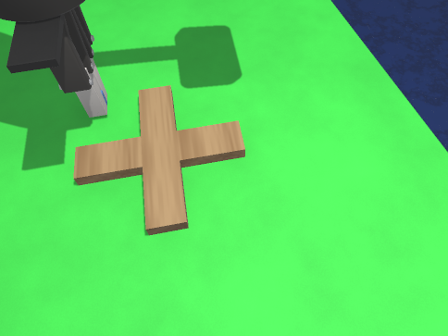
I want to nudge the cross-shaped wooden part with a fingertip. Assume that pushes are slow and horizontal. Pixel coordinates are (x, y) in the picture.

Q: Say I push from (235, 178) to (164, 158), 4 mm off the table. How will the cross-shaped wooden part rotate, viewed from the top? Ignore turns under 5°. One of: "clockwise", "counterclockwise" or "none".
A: none
